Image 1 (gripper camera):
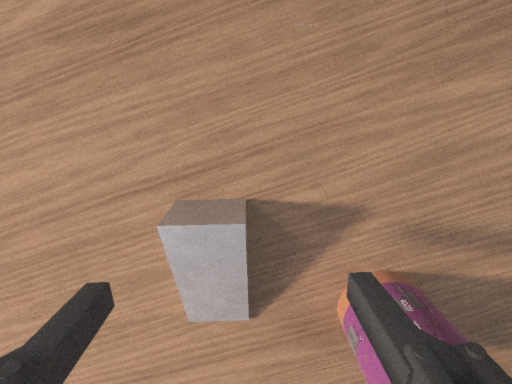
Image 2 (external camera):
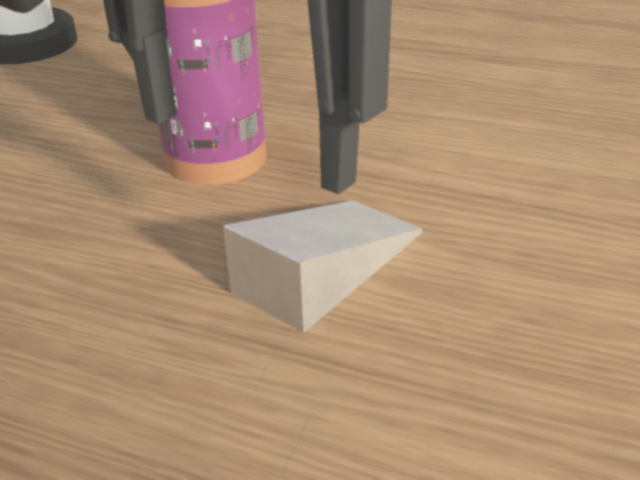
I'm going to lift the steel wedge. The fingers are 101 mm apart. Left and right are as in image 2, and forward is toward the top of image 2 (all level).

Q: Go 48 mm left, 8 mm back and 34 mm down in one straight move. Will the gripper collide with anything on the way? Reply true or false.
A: false
